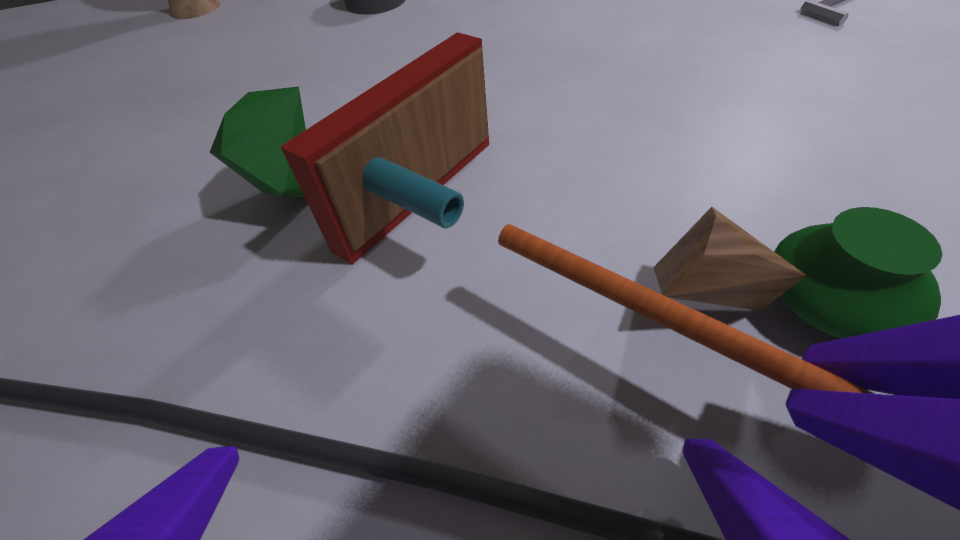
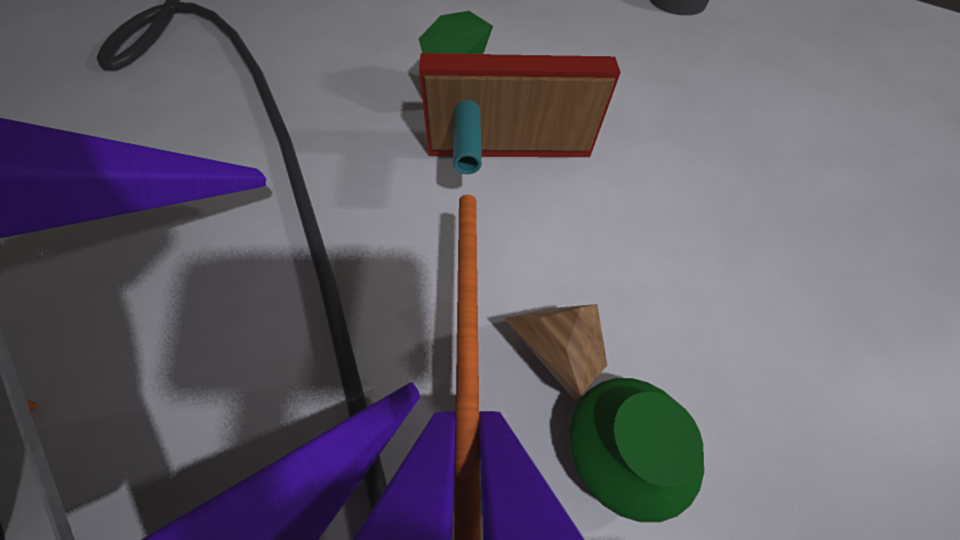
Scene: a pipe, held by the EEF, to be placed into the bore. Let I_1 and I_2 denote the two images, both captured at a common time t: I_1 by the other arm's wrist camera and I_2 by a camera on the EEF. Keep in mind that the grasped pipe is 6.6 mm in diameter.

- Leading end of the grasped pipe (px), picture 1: (504, 234)
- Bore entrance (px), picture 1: (452, 211)
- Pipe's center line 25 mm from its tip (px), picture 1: (583, 272)
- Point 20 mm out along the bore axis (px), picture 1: (507, 237)
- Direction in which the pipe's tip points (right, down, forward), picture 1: [-0.80, -0.42, 0.43]
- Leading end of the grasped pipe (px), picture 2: (467, 200)
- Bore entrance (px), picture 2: (467, 164)
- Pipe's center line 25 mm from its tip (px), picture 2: (467, 256)
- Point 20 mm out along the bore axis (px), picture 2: (467, 203)
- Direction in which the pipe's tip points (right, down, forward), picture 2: [-0.02, -0.86, 0.51]
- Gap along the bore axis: 19.2 mm
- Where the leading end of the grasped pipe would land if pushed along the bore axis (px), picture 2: (467, 163)
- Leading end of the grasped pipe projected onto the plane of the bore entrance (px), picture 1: (452, 209)
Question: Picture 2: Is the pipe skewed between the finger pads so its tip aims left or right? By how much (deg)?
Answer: 0°
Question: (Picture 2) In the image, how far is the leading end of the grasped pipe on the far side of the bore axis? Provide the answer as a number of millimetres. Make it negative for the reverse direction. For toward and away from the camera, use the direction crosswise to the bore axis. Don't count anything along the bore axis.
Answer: -0.5
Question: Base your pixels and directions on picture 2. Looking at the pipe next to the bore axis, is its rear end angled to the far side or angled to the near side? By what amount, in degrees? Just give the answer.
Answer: 0°
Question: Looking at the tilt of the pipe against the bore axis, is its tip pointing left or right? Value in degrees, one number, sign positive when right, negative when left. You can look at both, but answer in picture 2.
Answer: 0
